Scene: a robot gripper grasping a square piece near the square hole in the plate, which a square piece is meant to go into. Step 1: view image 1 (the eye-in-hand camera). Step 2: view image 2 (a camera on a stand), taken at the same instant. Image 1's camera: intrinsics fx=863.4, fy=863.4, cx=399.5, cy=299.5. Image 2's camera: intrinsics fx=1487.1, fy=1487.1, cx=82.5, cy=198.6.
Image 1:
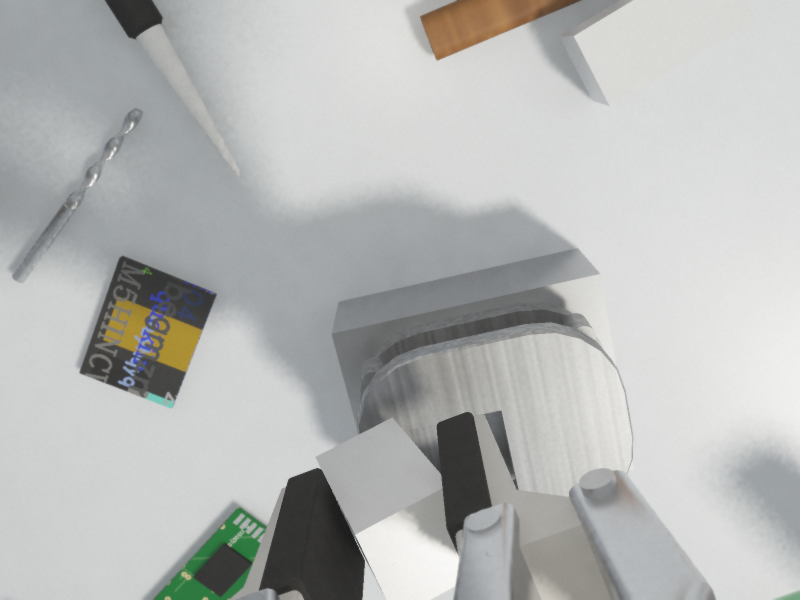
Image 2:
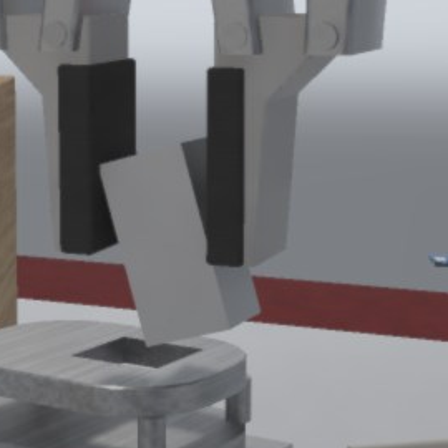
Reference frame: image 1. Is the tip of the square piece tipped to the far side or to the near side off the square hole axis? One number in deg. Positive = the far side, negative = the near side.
5
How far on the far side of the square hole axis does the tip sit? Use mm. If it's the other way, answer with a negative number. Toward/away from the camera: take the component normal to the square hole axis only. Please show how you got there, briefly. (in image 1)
Image 1: tip at (370, 472), square hole at (465, 461)
Image 2: tip at (204, 329), square hole at (138, 352)
Let g be the gap along the axis, d the offset away from image 1's camera, and s the offset to the right in image 1
s ≈ -18.6 mm
In image 1 it looks -0.5 mm out along the axis: 0.46 g + 0.88 d + 0.1 s = -0.5
In image 2 it looks 4.2 mm out along the axis: 0.97 g + 0.18 d + 0.17 s = 4.2
Solving: g = 8.1 mm, d = -2.7 mm
Answer: -2.7
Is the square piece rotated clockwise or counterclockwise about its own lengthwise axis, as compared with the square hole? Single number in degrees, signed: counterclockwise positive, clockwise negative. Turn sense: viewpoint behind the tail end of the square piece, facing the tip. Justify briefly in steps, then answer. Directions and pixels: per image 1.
Across its tip, its midline runs from (332, 492) to (408, 453)
Matched to the square hole, that would run from (330, 486) to (410, 458)
So it's rolled about 9° counterclockwise
Answer: 9
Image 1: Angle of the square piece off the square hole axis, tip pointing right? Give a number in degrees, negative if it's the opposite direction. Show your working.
Tip at (370, 472)
30 mm back along its center line: (416, 542)
If it were straight, that would be at (365, 563)
The difference has a component of 52.3 px right
At about 6.31 px/mm, that's 52.3 / 6.31 = 8.3 mm
Its tail end leans asin(8.3 / 30) = 16° that way, so its tip points left
Answer: -16
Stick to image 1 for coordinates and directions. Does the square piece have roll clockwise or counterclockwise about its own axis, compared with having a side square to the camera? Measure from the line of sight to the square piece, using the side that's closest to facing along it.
clockwise
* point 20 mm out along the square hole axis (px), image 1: (473, 513)
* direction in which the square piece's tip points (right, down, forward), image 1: [-0.27, -0.18, 0.94]
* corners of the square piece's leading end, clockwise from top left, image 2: (146, 347), (180, 329), (260, 312), (230, 329)
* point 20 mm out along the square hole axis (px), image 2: (138, 248)
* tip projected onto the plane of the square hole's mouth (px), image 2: (204, 372)
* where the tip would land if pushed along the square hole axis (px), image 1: (371, 453)
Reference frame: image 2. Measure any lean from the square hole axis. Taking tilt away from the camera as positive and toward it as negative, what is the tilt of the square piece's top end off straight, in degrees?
+7°
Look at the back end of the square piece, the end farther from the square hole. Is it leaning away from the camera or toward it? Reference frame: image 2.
Away
